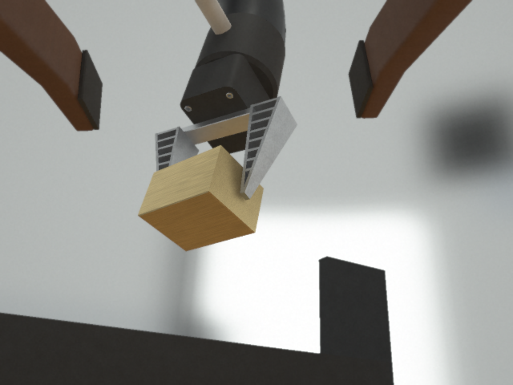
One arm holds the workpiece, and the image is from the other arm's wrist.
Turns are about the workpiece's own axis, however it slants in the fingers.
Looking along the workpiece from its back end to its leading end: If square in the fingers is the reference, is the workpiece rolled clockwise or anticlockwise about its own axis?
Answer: Clockwise

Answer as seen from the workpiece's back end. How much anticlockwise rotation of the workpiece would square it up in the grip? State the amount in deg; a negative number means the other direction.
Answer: 8
